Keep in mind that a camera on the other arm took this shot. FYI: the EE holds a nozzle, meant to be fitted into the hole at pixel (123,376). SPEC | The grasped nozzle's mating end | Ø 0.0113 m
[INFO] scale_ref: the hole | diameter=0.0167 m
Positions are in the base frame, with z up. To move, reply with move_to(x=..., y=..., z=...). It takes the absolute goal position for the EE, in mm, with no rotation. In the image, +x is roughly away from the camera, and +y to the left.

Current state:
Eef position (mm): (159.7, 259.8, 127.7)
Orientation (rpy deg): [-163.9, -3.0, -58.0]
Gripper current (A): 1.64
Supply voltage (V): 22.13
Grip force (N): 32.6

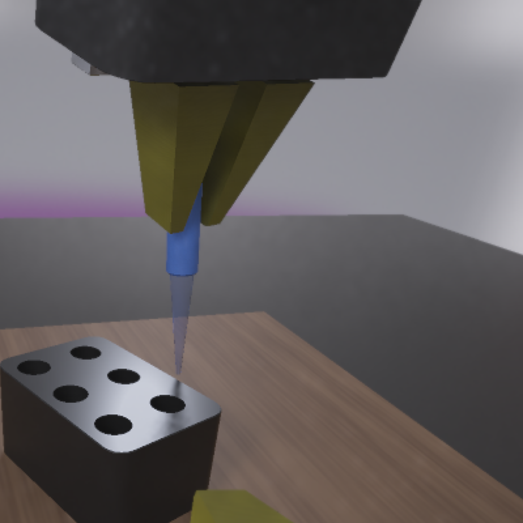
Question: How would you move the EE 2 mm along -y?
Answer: move_to(x=159.7, y=257.8, z=127.7)
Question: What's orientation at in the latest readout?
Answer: [-163.9, -3.0, -58.0]
